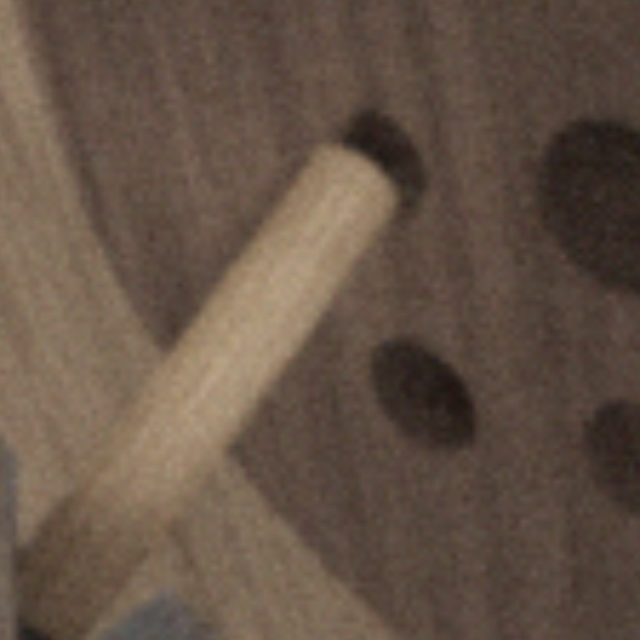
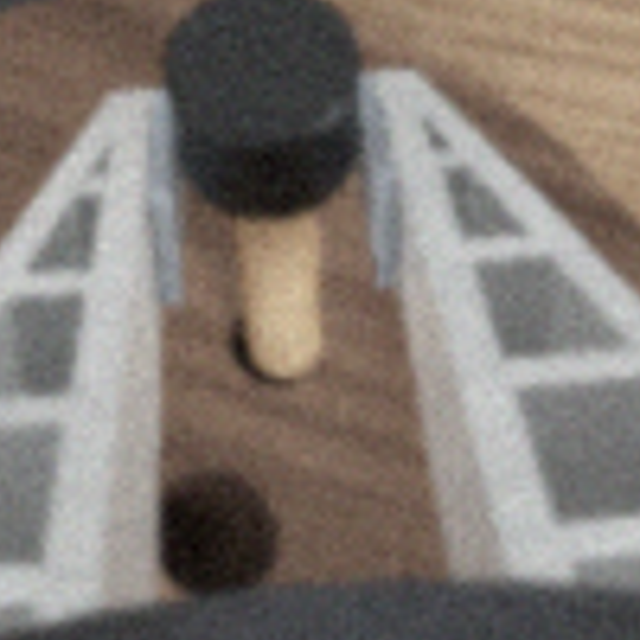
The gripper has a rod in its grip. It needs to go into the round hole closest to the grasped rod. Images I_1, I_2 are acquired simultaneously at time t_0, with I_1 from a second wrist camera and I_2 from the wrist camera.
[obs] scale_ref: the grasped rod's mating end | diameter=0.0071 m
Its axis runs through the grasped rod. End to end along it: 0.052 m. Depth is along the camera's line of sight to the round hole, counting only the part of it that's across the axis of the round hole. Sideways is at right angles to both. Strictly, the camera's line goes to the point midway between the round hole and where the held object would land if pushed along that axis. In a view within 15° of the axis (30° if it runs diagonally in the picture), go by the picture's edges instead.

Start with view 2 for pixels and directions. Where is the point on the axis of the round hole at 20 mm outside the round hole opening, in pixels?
[336, 283]
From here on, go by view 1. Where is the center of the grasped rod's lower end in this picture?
[356, 179]
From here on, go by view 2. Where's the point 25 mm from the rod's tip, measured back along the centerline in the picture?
[274, 228]
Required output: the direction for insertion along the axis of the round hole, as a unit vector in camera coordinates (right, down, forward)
[-0.30, 0.36, 0.88]
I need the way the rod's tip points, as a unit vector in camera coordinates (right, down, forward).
[0.05, 0.48, 0.87]
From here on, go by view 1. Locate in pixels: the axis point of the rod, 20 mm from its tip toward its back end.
[200, 396]
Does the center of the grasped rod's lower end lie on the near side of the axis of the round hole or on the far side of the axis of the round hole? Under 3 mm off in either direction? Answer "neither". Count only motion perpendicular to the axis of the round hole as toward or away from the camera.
neither
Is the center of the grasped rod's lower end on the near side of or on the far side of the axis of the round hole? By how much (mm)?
1.0 mm to the near side
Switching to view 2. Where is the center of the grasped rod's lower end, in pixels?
[283, 344]
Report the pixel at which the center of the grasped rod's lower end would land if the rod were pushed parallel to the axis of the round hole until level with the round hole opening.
[273, 353]
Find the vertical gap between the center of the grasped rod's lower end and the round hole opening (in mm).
3.4
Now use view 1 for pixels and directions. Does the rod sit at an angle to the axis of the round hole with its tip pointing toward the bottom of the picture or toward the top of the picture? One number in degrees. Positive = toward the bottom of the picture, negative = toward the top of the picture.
-16
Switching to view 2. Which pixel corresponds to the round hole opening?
[269, 344]
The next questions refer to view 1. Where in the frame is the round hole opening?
[377, 164]
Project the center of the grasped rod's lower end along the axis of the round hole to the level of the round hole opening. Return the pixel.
[384, 158]
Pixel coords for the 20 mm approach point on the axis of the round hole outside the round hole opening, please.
[196, 298]
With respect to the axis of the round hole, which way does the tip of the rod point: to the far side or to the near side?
near side
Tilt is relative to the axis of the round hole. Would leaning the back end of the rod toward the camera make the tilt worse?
No
